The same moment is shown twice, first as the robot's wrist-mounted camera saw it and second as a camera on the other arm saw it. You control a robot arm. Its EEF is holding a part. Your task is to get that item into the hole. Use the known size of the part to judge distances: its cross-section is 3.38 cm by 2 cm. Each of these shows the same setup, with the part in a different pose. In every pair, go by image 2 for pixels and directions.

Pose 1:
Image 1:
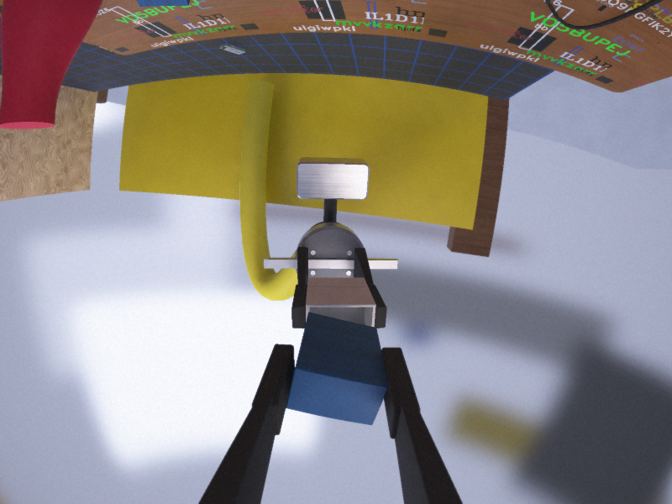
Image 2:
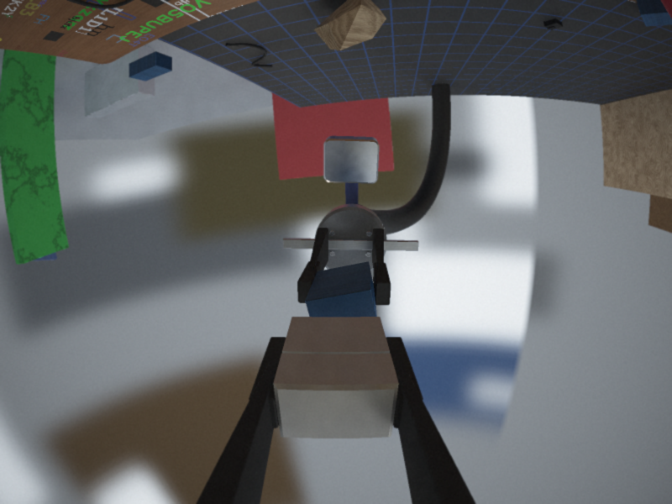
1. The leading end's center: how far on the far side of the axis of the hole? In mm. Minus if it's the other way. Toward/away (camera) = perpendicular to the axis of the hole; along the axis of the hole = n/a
-3.7
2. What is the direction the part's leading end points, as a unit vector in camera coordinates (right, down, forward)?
[-0.07, 0.25, -0.96]

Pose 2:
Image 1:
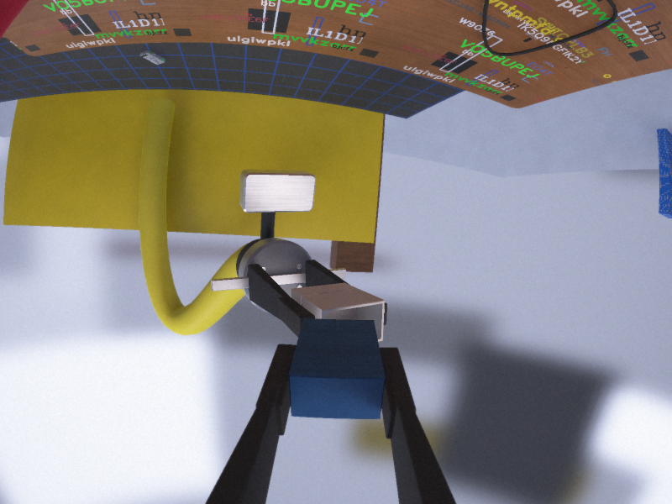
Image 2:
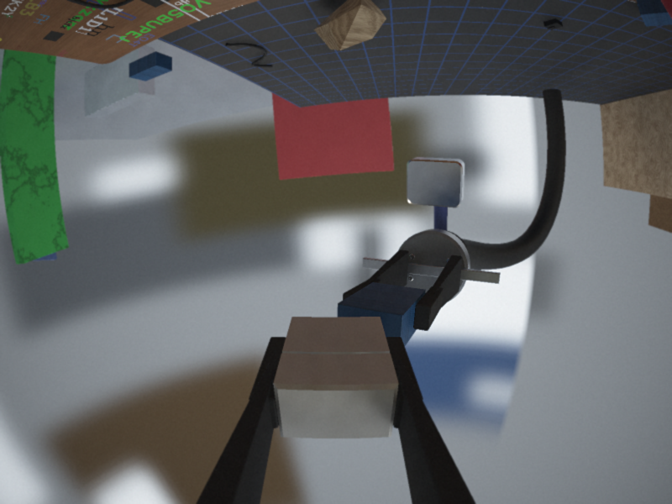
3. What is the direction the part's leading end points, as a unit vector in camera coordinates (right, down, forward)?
[-0.46, 0.14, -0.88]
